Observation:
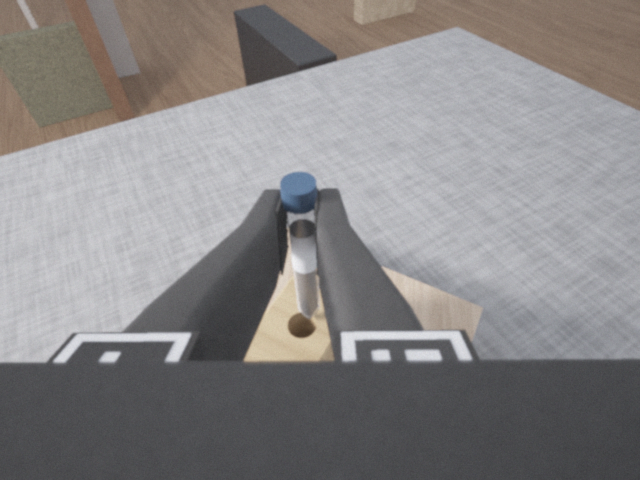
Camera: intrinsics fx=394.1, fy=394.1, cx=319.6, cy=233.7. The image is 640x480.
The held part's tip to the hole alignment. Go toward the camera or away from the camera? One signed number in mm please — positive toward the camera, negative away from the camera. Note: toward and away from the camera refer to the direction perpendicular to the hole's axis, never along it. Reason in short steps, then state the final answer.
Tip at [309, 316], hole at [302, 324]
Gap along the axis ≈ 1.0 mm
Pushed straight in, it lands at [310, 317]
Its miss has a component of 6.1 px away from the camera
Scale that way ≈ 2.22 px/mm
Offset = 6.1 / 2.22 = 2.7 mm
=> 2.7
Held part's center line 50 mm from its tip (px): [302, 230]
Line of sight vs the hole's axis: 30°
